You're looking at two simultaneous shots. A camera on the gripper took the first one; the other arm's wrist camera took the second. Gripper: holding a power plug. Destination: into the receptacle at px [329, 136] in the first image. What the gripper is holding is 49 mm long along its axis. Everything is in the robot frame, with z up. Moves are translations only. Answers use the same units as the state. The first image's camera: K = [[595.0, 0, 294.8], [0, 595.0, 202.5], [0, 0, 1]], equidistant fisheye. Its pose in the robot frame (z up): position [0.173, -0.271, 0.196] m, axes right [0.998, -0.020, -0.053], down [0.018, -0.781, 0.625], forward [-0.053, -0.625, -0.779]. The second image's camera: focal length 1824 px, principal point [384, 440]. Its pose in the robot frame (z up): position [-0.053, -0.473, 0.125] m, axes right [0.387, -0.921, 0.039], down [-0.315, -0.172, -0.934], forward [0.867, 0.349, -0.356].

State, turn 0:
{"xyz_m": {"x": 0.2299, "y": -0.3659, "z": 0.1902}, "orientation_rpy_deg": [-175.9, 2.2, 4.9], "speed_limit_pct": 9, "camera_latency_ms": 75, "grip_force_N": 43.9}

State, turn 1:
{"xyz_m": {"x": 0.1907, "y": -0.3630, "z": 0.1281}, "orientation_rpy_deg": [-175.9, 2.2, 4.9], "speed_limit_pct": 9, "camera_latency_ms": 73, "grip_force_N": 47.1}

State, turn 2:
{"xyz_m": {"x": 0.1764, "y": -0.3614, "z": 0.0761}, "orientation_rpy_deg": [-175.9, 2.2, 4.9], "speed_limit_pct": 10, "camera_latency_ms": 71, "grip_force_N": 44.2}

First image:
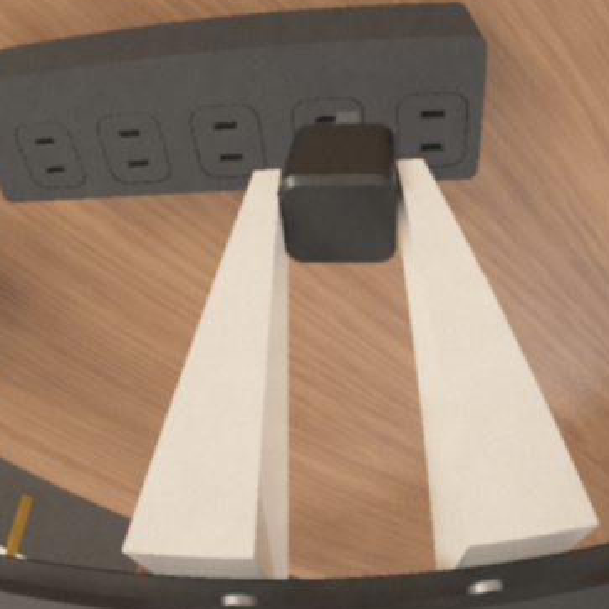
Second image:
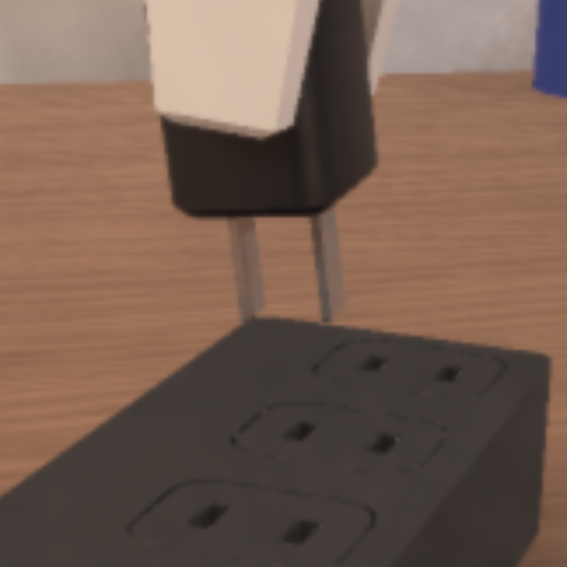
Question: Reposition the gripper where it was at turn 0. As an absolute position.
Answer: {"x": 0.2299, "y": -0.3659, "z": 0.1902}
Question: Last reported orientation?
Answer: [-175.9, 2.2, 4.9]
